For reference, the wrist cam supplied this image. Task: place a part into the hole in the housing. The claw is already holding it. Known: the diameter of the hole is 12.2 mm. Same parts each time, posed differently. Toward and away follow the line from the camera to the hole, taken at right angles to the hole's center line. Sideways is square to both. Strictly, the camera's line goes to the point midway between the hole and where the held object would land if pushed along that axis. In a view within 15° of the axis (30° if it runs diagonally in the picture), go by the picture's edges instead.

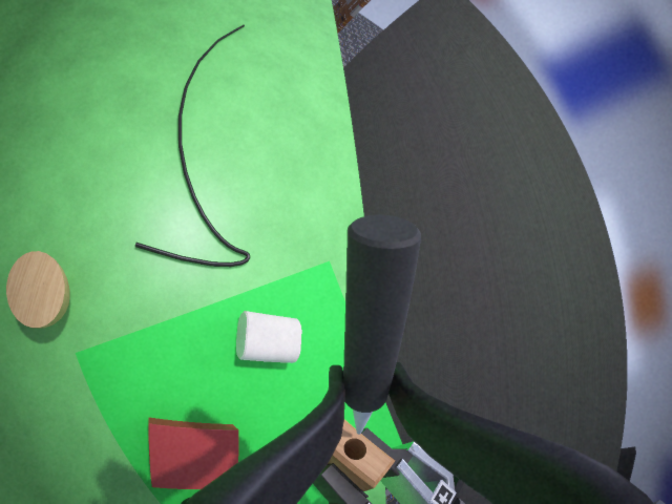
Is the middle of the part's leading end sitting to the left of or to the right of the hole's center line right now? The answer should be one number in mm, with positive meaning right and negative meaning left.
-0.4
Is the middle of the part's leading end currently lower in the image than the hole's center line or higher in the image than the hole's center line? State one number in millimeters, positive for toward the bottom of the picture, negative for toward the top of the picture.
-7.1
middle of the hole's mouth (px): [355, 449]

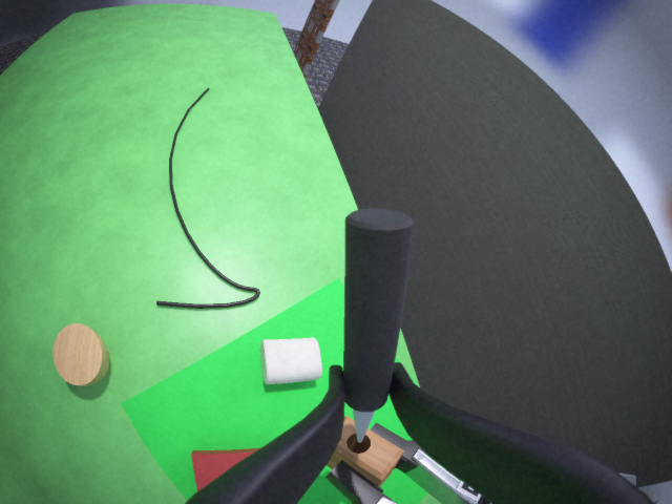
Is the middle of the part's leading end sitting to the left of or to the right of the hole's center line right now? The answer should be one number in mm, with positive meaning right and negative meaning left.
0.3
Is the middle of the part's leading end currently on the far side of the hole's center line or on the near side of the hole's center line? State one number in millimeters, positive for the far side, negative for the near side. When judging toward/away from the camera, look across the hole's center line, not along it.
-1.6
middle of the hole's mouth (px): [358, 442]

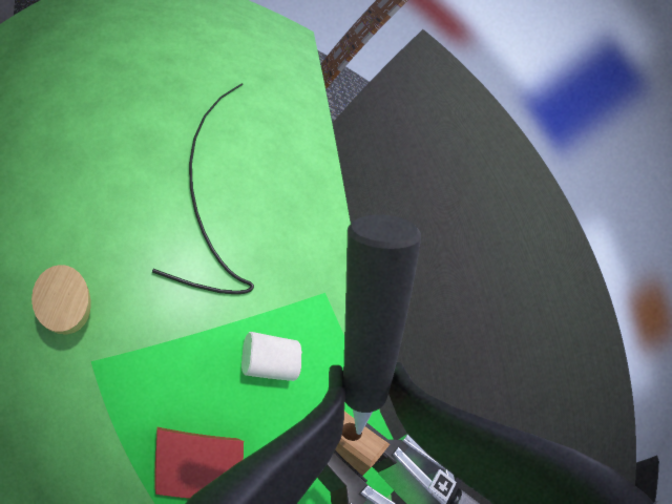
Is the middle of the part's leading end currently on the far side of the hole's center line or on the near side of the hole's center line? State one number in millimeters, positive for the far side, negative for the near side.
-7.7
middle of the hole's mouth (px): [351, 431]

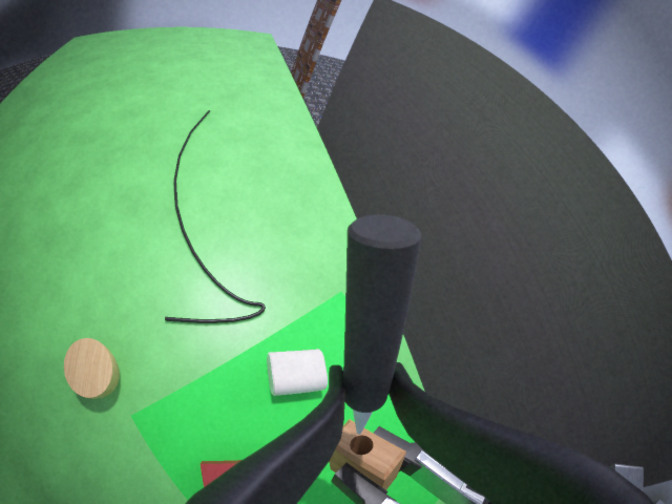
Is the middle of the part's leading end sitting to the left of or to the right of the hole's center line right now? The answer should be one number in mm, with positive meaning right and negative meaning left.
-1.6
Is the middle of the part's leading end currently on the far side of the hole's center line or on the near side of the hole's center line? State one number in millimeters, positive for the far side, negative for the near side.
1.8
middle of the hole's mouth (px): [361, 444]

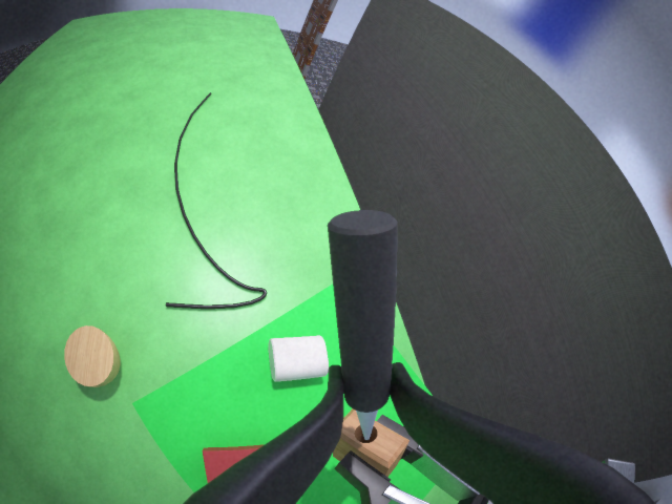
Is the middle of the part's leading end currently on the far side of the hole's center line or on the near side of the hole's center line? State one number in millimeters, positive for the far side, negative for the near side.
-7.4
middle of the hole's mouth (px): [366, 433]

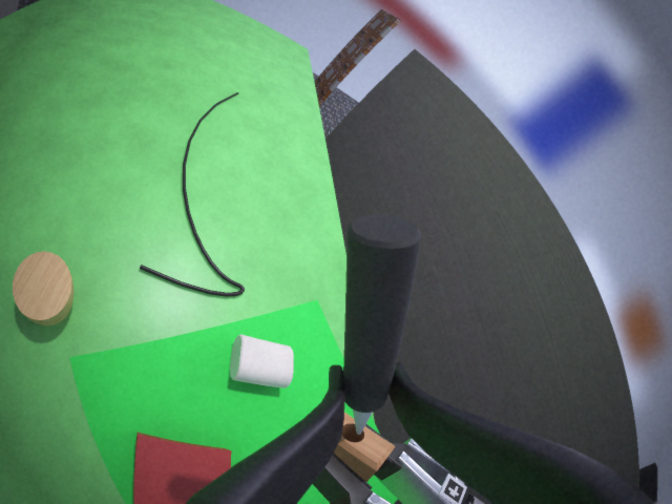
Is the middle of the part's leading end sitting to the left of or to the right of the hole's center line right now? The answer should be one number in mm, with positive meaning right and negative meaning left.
2.5
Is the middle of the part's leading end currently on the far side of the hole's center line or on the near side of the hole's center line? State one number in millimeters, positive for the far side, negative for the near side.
1.6
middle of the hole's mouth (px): [352, 432]

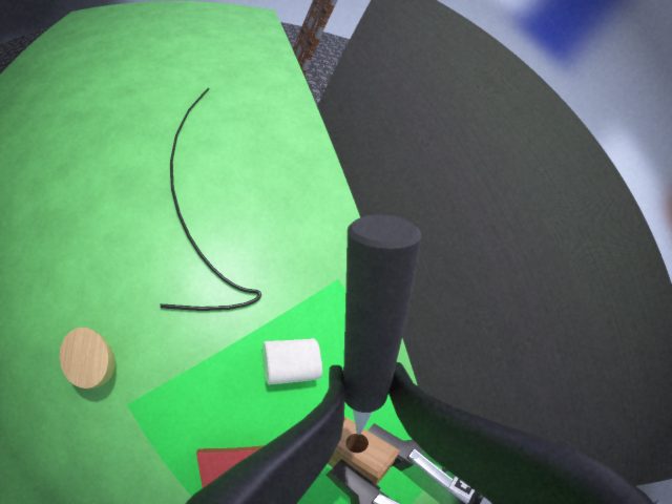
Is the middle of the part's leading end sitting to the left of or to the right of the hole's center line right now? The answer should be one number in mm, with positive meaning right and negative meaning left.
0.0
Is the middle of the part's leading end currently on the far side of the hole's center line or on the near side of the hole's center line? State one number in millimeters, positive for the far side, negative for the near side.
0.0
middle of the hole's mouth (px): [357, 443]

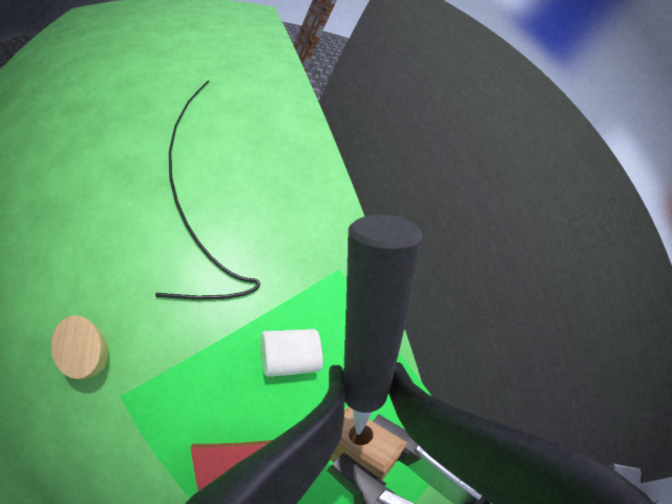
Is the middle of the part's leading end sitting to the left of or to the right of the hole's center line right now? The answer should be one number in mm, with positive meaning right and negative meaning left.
-1.4
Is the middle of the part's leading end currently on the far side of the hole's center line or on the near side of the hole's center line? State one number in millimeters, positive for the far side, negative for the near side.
0.5
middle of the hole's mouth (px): [361, 434]
